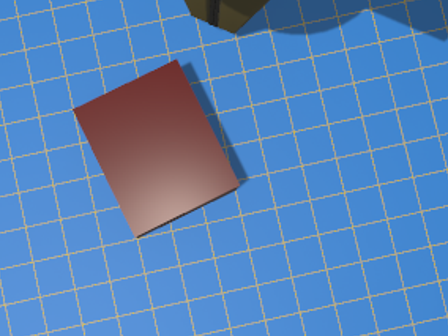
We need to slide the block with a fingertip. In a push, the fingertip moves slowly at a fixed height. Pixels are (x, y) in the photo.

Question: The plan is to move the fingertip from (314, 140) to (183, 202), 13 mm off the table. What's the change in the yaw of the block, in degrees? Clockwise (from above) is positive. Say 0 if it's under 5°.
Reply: 40

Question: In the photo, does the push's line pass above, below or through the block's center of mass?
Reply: Below it

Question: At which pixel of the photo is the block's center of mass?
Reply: (157, 151)
